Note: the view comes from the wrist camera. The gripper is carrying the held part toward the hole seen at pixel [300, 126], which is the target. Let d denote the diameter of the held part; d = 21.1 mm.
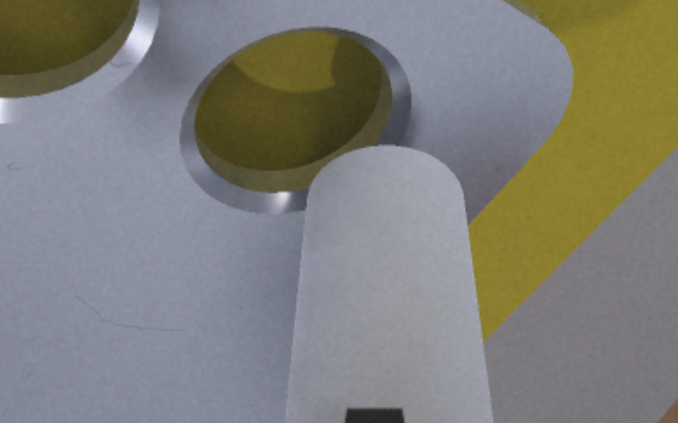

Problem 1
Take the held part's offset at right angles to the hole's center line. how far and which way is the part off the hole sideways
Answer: 6.4 mm right
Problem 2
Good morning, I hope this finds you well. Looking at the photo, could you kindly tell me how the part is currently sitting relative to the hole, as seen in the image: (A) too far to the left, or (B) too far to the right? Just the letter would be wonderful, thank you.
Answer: B
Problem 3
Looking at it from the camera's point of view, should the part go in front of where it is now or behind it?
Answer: front
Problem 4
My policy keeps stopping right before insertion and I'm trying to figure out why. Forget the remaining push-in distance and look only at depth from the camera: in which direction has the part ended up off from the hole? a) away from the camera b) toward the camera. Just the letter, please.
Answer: a
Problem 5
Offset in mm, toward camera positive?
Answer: -13.7 mm
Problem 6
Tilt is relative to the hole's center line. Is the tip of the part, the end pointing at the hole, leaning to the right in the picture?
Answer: Yes
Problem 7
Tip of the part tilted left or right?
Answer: Right
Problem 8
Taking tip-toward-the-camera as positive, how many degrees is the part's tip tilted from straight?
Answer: -6 degrees
